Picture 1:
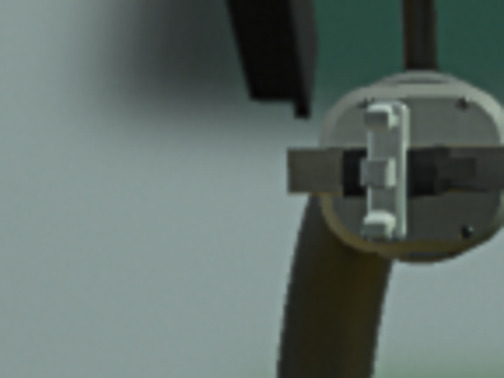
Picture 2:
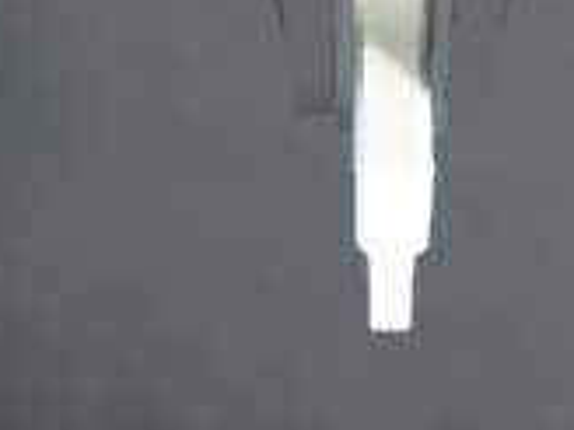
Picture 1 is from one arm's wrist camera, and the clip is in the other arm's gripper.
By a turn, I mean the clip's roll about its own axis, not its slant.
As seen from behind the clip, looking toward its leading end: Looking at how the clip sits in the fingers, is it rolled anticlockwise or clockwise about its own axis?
anticlockwise
